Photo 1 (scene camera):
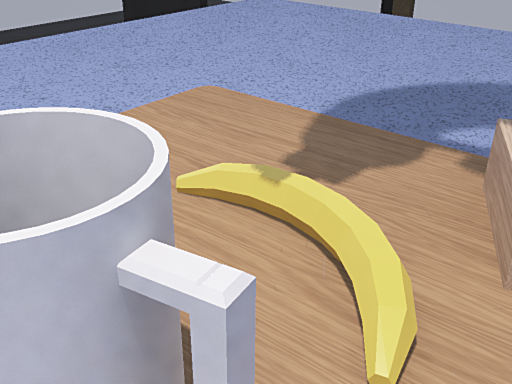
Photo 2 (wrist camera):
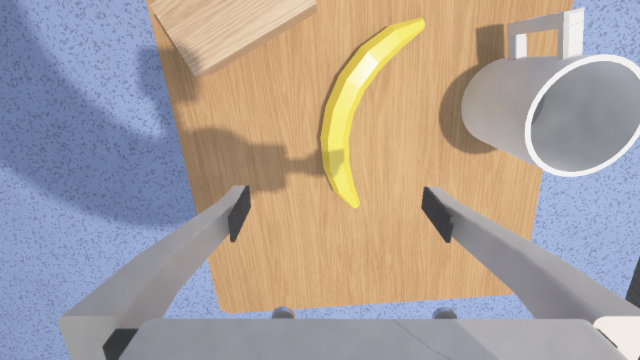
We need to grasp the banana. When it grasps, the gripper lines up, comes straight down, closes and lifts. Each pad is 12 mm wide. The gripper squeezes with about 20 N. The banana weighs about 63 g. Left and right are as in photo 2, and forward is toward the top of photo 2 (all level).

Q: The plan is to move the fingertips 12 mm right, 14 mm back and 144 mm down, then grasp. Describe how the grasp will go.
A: It's held firmly, and lifts cleanly.

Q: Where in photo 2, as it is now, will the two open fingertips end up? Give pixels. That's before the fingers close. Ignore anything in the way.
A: (294, 150) and (386, 150)

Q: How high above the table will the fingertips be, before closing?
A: 5 mm

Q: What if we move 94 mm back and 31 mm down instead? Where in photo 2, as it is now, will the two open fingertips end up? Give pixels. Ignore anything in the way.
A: (269, 301) and (393, 301)

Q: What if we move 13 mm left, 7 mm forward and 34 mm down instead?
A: (238, 163) and (384, 164)

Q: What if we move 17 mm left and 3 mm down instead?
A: (218, 194) and (387, 195)

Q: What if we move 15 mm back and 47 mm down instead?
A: (266, 189) and (397, 190)

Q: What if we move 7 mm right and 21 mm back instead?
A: (266, 233) and (430, 233)

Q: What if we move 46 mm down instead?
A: (264, 168) and (399, 168)

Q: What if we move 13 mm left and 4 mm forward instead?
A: (224, 189) and (397, 190)

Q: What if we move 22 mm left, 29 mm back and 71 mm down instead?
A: (243, 194) and (359, 194)
